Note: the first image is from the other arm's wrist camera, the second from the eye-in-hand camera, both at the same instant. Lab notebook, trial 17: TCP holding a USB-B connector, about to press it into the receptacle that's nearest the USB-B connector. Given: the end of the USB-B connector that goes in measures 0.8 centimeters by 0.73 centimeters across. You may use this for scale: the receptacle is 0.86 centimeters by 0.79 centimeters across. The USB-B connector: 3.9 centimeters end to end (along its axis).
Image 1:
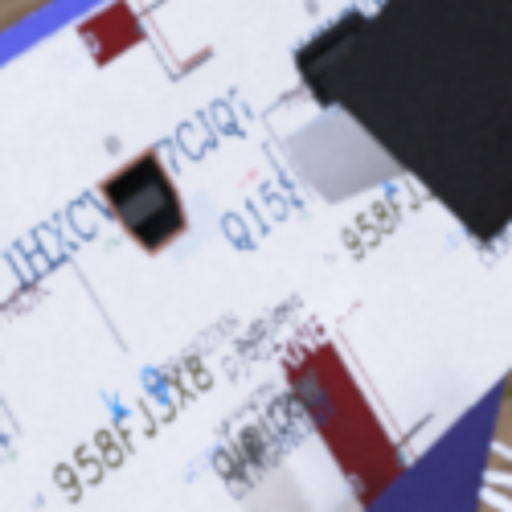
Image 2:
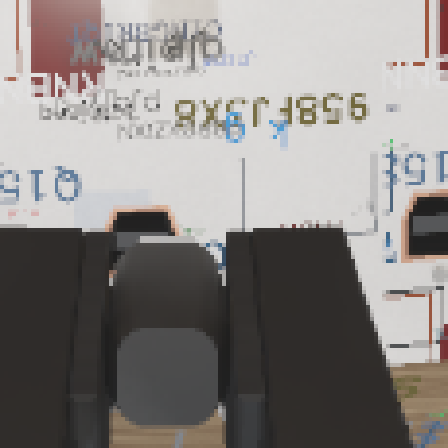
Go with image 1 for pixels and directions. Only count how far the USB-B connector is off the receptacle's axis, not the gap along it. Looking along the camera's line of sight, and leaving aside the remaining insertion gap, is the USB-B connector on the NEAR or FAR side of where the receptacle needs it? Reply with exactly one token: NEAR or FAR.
NEAR

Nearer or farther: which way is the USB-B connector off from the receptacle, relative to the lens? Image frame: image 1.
Nearer

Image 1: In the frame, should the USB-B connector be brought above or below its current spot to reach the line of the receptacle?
Above

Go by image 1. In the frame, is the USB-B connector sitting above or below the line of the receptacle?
Below
